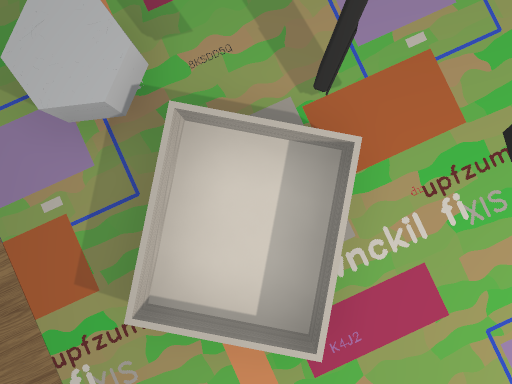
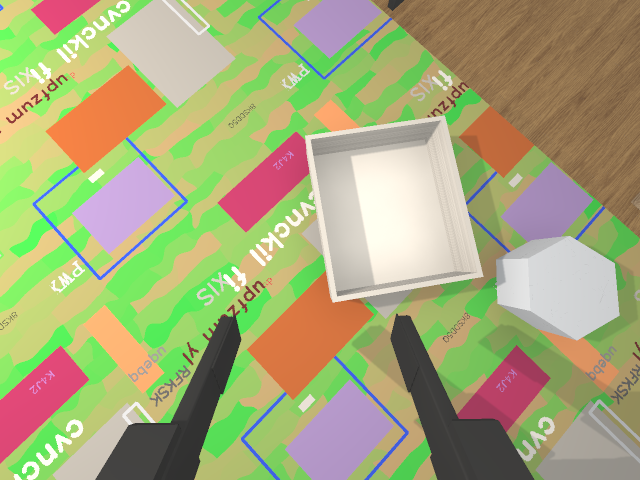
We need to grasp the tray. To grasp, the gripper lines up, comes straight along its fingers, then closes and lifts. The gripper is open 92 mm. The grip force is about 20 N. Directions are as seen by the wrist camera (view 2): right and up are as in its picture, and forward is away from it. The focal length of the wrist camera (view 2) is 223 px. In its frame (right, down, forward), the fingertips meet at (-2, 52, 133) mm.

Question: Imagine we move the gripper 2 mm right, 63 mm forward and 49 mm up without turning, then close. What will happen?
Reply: It's held firmly, and lifts cleanly.
